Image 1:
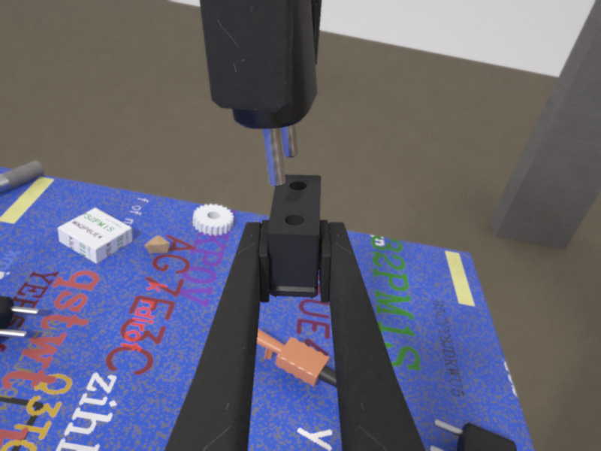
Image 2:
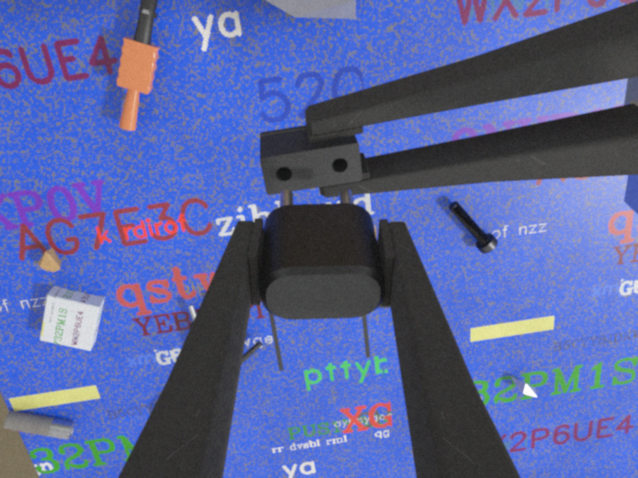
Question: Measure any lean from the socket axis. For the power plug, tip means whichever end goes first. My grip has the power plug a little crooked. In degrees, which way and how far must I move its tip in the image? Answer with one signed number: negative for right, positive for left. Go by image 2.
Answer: 4°

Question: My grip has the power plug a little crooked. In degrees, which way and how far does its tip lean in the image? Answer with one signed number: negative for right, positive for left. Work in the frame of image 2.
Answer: -4°

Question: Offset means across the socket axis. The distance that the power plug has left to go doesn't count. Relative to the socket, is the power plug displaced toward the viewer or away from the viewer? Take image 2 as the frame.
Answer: Away from the viewer

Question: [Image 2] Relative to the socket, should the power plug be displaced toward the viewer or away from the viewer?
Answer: Toward the viewer

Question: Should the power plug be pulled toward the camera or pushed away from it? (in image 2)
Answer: pulled

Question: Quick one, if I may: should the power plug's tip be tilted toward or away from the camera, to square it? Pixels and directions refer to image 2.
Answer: Away

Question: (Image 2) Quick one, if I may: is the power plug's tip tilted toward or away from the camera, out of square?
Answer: Toward

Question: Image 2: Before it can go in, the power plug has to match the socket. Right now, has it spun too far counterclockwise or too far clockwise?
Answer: clockwise
